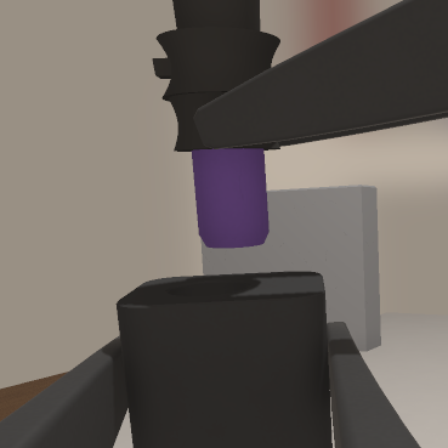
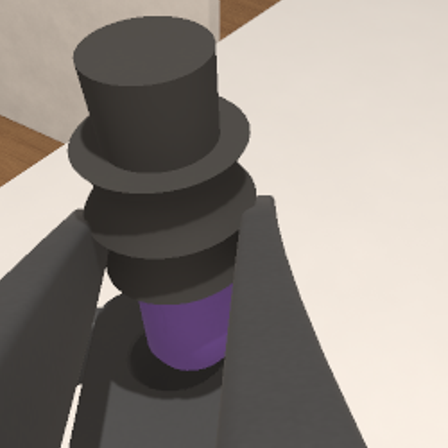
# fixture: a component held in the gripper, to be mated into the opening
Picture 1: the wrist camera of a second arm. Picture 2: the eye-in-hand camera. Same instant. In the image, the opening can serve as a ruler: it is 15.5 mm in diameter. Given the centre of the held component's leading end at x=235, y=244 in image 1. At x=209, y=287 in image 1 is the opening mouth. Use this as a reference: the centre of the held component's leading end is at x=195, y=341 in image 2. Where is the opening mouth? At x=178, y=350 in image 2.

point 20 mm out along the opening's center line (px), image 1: x=200, y=184
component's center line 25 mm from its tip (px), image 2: x=174, y=217
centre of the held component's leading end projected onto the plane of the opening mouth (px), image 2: x=201, y=374
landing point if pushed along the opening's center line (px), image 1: x=238, y=282
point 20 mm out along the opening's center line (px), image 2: x=161, y=260
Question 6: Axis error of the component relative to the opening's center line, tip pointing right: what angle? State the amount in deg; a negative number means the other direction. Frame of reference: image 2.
0
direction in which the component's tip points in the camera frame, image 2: [-0.02, 0.81, 0.59]
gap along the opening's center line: 7.8 mm
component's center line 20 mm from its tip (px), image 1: x=227, y=142
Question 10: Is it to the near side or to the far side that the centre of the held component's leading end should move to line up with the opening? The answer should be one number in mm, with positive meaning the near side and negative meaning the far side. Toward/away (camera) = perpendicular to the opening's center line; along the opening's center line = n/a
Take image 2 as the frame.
-5.9
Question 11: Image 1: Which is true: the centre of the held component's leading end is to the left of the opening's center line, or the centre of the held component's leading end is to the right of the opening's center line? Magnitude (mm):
right, 5.7 mm
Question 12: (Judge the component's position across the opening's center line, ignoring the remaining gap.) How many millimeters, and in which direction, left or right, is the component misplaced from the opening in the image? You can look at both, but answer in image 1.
5.7 mm, right
